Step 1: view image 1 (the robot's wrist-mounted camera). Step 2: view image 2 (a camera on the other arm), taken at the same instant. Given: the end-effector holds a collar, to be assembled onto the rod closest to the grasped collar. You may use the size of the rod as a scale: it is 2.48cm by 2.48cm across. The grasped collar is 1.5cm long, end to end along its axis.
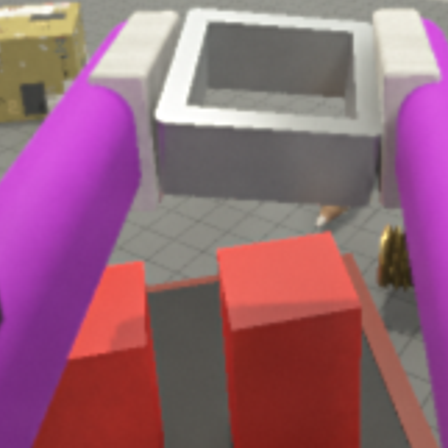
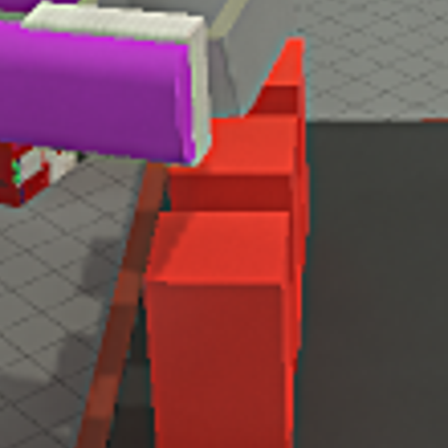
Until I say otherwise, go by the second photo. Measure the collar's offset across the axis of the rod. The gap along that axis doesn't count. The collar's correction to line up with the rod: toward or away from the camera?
Toward
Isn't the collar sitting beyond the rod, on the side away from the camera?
Yes
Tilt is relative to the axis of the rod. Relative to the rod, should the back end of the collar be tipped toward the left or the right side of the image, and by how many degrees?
Toward the right side, 12 degrees
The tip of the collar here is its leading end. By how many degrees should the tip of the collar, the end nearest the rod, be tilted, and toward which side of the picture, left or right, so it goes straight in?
12° to the left
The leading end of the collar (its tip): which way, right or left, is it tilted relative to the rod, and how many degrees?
Right, 12°
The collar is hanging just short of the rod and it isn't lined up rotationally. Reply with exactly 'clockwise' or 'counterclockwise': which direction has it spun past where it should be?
clockwise
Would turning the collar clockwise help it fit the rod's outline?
No.
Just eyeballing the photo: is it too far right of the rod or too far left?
It's too far left.
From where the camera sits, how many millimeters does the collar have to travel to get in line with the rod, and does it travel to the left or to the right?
4.2 mm, to the right
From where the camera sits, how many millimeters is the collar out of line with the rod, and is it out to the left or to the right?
4.2 mm, to the left
